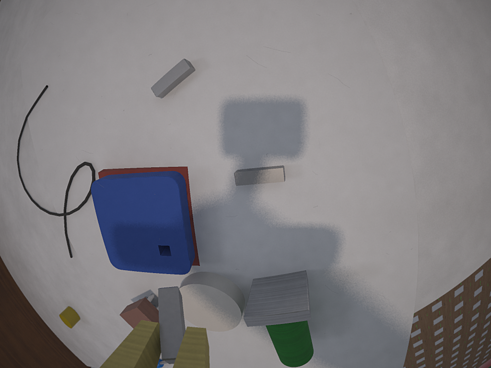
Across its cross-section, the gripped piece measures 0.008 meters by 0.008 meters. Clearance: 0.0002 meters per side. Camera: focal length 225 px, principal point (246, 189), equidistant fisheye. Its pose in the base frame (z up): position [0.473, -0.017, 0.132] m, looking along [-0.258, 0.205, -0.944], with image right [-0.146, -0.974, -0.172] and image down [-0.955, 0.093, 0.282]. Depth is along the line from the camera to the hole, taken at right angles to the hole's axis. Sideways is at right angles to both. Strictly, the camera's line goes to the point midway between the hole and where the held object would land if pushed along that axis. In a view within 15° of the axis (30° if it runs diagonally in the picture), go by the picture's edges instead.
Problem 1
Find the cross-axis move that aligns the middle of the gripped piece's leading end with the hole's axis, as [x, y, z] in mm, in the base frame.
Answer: [-15.0, 27.3, 4.5]

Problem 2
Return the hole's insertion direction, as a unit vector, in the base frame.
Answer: [0.02, 0.17, -0.98]

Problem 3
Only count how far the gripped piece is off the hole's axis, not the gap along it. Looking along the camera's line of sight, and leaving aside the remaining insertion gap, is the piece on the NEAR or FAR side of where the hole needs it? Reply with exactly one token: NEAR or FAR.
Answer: NEAR

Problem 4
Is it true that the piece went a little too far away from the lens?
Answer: No

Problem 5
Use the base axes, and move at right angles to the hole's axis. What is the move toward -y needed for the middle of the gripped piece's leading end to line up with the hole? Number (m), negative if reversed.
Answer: -0.0273

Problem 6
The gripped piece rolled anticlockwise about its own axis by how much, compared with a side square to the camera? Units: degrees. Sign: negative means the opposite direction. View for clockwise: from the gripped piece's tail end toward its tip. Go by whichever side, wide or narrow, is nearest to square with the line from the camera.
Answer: 11

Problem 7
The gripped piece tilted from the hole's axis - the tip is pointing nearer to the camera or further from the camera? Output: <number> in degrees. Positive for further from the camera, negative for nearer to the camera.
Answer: -10

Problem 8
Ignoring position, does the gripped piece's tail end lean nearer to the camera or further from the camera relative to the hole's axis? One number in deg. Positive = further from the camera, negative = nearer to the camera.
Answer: 10

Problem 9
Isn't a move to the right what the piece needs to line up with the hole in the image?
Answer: No

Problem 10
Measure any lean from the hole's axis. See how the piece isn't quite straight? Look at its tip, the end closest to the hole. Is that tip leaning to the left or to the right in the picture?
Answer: Left

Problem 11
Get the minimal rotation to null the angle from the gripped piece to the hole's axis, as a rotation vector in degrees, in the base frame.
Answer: [-11, 21, 4]
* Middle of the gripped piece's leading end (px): (170, 291)
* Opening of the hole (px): (164, 250)
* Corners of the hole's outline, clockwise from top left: (158, 245), (169, 245), (171, 256), (160, 255)
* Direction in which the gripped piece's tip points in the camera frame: [-0.24, -0.58, 0.78]
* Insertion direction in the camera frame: [0.00, -0.28, 0.96]
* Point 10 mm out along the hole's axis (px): (160, 258)
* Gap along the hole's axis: 0.0600 m
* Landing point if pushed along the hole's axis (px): (197, 227)
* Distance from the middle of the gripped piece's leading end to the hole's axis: 0.0315 m
